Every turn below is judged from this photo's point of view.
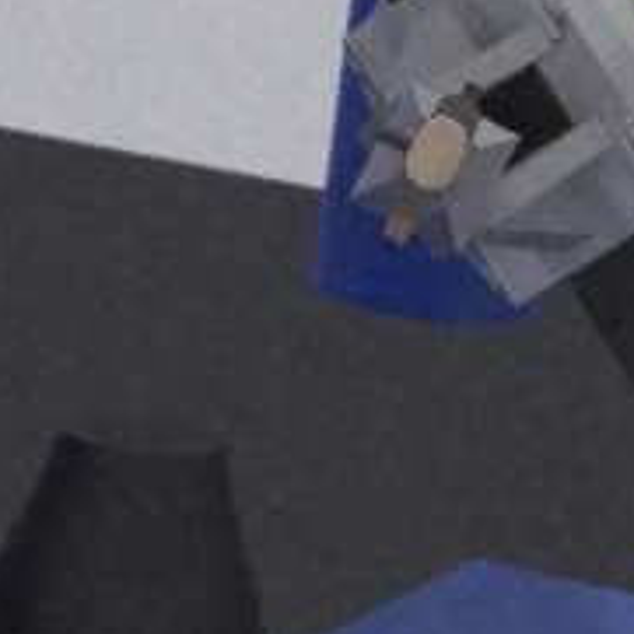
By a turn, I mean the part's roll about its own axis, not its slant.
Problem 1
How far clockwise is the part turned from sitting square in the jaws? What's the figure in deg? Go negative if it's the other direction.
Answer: -30
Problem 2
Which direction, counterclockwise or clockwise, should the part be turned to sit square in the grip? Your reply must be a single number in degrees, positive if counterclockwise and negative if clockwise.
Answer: -30
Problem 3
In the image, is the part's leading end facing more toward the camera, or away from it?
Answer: Toward
